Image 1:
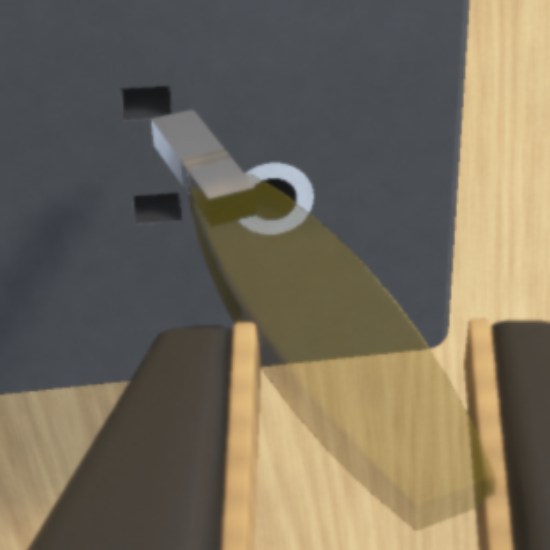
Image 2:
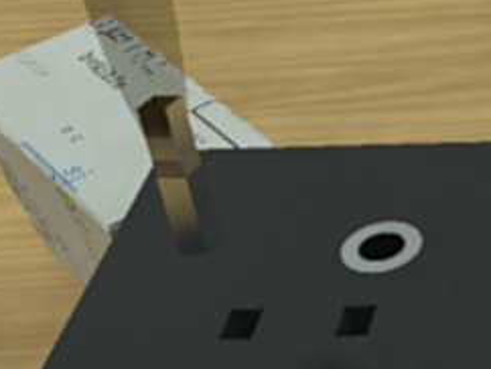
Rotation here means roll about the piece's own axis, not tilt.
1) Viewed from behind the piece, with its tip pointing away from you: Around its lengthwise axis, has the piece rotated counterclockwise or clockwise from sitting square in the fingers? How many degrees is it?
1° clockwise
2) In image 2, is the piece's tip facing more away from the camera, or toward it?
Away
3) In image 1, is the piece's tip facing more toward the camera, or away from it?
Away
